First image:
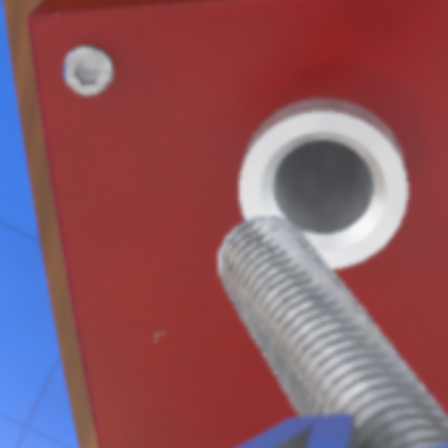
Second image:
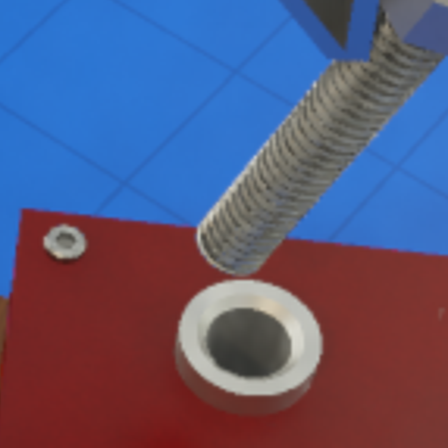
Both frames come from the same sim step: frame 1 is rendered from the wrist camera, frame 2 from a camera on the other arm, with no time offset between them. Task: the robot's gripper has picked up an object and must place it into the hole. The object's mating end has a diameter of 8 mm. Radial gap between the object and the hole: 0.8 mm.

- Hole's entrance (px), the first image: (323, 192)
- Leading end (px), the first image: (262, 258)
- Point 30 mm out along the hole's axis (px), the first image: (317, 336)
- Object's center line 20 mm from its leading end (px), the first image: (333, 362)
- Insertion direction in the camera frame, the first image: [-0.07, -0.29, 0.95]
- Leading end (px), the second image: (228, 246)
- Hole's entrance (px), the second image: (250, 336)
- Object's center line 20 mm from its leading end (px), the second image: (318, 141)
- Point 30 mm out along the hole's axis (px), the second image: (297, 171)
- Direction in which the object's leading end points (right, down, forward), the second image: [-0.28, 0.51, 0.81]
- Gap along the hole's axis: 16 mm
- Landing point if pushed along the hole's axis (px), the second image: (207, 328)
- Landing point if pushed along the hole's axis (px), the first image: (272, 191)

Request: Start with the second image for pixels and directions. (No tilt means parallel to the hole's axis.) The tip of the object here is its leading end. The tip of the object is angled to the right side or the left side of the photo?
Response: It is angled to the left side.

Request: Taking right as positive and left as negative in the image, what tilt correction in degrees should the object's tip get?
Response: 17°

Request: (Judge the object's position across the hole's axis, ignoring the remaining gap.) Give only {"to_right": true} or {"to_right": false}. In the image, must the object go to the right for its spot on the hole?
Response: {"to_right": true}

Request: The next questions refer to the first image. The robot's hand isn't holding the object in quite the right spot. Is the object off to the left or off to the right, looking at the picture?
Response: It's off to the left.

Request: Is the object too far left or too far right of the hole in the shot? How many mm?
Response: Left, 5 mm
